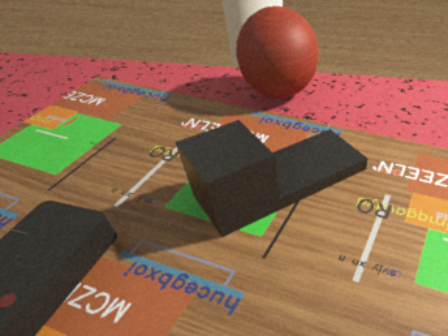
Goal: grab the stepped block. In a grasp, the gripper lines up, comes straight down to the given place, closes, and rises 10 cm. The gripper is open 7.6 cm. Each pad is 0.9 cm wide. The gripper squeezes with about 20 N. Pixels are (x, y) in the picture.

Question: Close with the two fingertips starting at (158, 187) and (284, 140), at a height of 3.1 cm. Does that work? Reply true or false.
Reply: true
